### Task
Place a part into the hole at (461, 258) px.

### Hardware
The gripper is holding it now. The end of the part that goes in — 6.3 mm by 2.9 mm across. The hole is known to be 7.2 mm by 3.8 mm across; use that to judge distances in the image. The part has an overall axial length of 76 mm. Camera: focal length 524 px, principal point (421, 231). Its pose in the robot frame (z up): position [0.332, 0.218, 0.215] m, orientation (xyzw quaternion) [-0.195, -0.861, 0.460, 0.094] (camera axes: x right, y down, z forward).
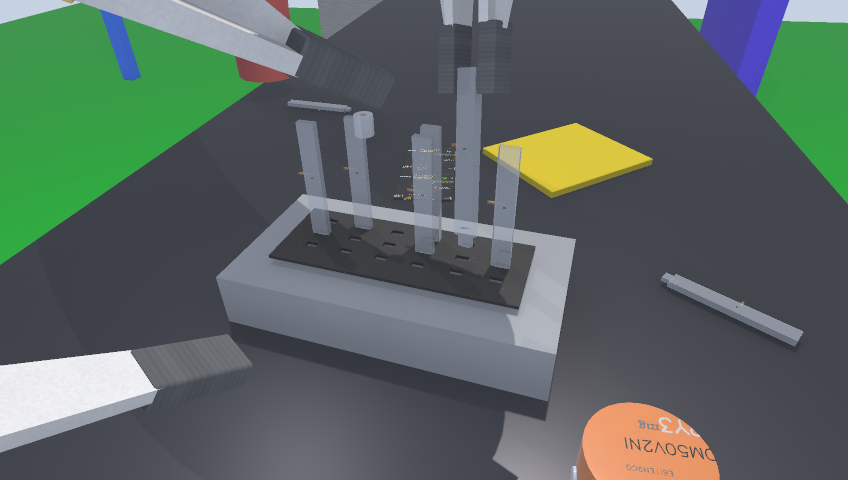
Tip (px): (465, 246)
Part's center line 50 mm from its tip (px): (468, 131)
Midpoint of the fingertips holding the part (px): (473, 94)
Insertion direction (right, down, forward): [0.02, 0.83, 0.56]
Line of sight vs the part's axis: 74 degrees
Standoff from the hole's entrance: 0.0413 m
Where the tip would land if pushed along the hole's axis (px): (462, 314)
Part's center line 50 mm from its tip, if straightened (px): (468, 141)

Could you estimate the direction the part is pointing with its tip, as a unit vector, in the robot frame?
[0.16, 0.29, -0.94]

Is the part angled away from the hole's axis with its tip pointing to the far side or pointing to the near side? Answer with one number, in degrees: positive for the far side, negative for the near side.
-19

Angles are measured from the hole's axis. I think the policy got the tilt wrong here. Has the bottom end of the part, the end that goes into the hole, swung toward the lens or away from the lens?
toward

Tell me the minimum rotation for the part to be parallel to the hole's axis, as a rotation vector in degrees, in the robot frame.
[-17, 9, 0]

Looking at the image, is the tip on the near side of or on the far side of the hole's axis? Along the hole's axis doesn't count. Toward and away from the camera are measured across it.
Near side

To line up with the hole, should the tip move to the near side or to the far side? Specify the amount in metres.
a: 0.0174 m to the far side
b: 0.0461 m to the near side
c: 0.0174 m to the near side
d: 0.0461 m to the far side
d

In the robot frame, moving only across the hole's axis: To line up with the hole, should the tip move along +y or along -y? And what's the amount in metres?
-y, 0.0407 m

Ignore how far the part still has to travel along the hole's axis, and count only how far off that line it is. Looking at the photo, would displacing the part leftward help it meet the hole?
Yes

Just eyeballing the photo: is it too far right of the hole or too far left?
It's too far right.

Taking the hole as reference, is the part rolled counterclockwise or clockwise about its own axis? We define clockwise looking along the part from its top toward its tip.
Clockwise

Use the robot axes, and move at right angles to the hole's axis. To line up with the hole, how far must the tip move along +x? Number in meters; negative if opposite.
-0.0216

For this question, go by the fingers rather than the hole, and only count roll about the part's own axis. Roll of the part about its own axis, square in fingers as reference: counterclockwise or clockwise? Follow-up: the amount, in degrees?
Can't tell exactly from this view: probably between 18 degrees clockwise and 16 degrees counterclockwise. I'd look again from closer, or from another side.
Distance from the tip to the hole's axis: 0.0461 m
